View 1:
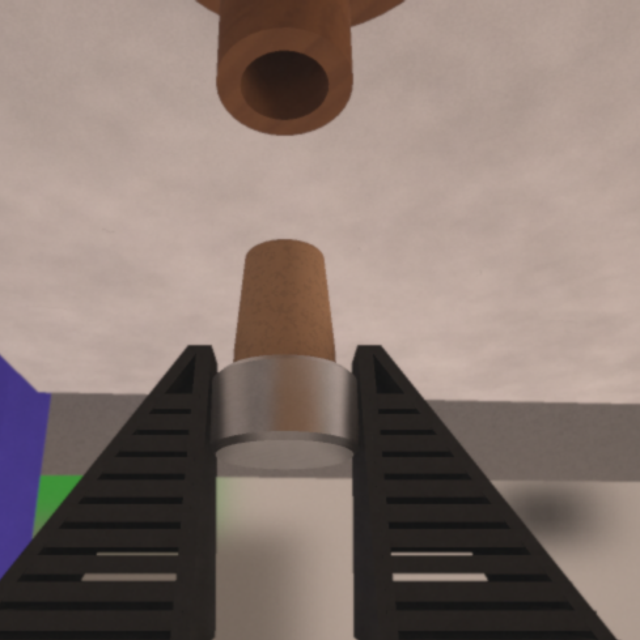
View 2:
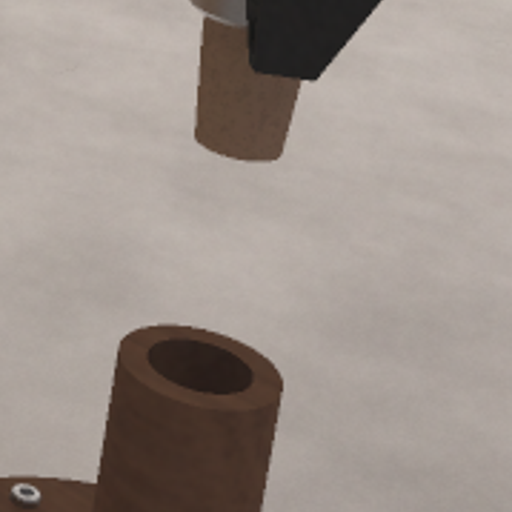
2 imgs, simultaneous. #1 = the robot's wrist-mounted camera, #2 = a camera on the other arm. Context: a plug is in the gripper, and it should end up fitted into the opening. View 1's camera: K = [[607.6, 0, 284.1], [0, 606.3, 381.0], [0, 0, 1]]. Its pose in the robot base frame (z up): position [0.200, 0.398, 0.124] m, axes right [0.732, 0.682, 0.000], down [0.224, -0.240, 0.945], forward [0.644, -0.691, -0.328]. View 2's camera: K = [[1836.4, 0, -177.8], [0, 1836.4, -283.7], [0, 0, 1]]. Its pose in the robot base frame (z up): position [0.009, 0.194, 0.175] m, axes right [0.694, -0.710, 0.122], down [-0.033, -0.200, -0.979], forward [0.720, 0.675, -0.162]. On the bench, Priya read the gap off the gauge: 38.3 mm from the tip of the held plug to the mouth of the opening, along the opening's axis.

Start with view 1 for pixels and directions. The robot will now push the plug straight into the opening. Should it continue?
Yes. It's lined up and straight, so slide it straight in.
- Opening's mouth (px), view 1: (284, 87)
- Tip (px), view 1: (284, 260)
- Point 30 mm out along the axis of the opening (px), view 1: (284, 219)
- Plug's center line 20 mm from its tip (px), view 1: (284, 368)
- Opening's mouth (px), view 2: (200, 365)
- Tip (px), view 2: (238, 144)
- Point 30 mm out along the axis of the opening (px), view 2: (229, 192)
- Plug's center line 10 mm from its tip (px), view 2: (248, 84)
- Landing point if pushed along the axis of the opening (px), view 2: (200, 366)
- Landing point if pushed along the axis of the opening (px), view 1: (284, 87)
